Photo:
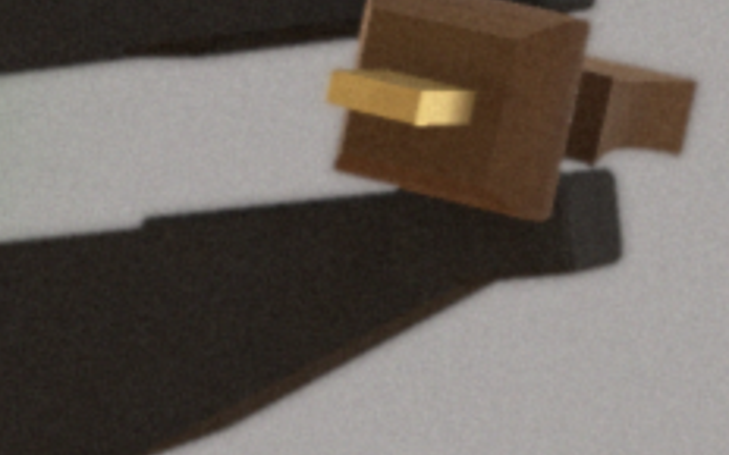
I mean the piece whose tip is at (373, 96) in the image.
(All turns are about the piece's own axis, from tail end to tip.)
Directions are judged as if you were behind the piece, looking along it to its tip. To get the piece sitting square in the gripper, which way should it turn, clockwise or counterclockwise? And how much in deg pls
Clockwise, 19°
